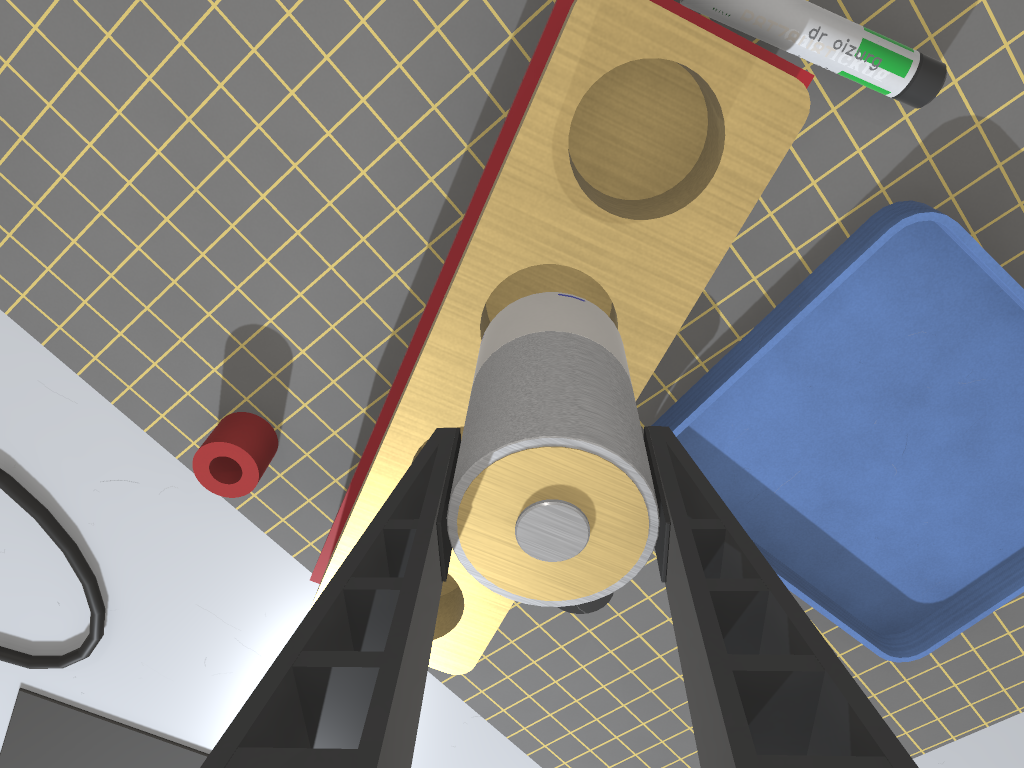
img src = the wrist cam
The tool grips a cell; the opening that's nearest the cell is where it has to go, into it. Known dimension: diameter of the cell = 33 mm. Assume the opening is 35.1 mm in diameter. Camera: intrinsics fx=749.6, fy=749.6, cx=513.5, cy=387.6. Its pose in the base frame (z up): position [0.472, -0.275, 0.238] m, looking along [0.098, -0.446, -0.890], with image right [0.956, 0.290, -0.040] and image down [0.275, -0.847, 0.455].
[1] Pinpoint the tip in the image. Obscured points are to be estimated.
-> (551,360)

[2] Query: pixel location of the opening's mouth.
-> (548,330)

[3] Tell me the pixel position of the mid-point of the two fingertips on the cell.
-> (551,453)

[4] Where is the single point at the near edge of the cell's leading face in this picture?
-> (551,291)

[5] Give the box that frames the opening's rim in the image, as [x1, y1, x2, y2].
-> [480, 264, 617, 391]

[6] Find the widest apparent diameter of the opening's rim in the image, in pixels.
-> 138

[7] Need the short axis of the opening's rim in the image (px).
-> 127

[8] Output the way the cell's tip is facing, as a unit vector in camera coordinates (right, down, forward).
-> [0.04, -0.46, 0.89]

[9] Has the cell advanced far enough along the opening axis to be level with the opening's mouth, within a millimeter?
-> no

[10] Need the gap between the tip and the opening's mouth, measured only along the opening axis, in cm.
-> 2.19

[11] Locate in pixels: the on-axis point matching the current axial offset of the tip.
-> (548,367)

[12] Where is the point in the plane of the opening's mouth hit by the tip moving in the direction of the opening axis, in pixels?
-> (551,323)

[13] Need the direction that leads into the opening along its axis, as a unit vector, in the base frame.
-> [0.00, 0.00, -1.00]

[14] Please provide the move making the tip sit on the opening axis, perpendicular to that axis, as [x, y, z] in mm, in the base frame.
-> [0.0, -2.0, 0.0]

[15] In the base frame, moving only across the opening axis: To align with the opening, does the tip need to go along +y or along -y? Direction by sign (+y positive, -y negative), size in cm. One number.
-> -0.20

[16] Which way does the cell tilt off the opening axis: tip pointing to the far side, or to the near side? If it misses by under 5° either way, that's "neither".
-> neither

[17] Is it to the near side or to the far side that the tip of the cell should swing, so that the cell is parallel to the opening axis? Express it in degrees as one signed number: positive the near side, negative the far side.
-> 0

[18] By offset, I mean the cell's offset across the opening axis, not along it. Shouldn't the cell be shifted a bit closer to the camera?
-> No

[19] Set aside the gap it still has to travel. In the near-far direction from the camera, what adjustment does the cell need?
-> Move it farther from the camera.
